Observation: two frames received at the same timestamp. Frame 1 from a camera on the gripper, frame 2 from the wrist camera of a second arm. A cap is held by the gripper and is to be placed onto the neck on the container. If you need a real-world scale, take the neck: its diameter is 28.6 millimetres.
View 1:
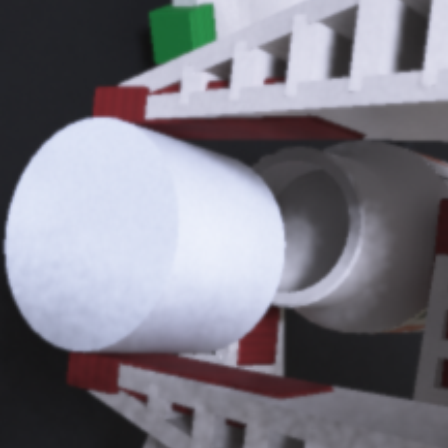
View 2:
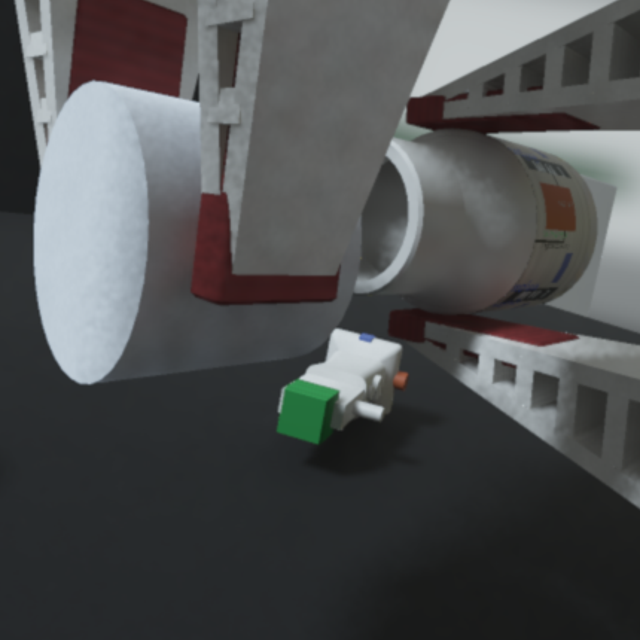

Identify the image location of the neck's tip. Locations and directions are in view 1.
(287, 226)
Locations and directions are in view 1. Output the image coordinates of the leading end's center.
(196, 254)
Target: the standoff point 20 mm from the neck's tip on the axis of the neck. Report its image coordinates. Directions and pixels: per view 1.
(223, 217)
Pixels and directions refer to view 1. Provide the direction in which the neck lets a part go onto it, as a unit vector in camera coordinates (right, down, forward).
[0.68, 0.00, 0.74]
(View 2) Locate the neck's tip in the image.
(357, 214)
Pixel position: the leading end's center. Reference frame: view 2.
(284, 241)
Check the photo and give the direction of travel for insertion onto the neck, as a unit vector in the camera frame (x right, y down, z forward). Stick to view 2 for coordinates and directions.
[0.64, 0.01, 0.77]
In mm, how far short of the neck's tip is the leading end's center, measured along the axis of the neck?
20.3 mm
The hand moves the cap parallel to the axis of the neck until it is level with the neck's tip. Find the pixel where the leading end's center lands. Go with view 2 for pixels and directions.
(381, 244)
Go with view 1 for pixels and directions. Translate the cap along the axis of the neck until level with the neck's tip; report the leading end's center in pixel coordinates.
(262, 260)
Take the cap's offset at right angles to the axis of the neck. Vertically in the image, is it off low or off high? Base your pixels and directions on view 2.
Low
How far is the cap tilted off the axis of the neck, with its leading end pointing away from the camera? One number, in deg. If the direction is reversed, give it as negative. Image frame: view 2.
-3
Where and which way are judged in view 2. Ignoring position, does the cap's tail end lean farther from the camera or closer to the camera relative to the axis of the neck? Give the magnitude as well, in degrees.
Farther, 3 deg
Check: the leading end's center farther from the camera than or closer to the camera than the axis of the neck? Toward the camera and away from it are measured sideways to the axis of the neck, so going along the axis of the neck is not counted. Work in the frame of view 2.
Closer
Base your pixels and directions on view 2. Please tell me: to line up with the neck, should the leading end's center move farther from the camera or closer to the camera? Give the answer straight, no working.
Farther
